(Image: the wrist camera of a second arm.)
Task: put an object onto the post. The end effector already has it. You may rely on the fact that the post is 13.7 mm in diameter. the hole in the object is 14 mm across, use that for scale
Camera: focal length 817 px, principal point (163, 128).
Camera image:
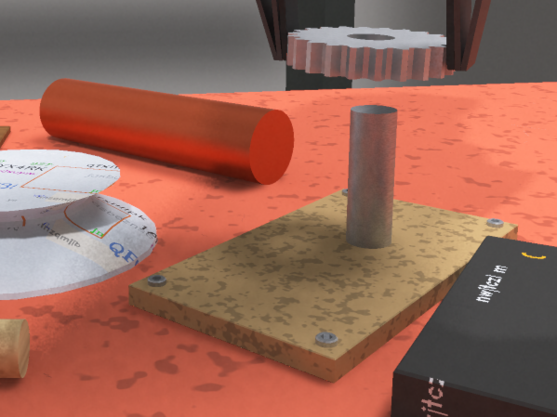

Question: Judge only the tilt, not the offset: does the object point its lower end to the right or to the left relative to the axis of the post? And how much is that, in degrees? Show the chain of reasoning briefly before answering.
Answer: Lower end at (368, 65)
10 mm back along its center line: (371, 32)
If it were straight, that would be at (370, 32)
The difference has a component of 1.3 px to the right
At about 3.48 px/mm, that's 1.3 / 3.48 = 0.4 mm
Its back end leans asin(0.4 / 10) = 2° that way, so its lower end points to the left
Answer: 2° left
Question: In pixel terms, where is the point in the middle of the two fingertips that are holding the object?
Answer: (368, 61)
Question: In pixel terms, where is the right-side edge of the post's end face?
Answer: (397, 110)
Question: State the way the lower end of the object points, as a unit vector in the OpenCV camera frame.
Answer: [-0.01, 0.97, 0.25]
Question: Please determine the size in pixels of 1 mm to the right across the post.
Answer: 3.5
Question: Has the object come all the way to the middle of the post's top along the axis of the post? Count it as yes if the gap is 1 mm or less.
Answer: No
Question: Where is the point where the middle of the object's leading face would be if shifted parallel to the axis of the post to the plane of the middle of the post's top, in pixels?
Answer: (367, 107)
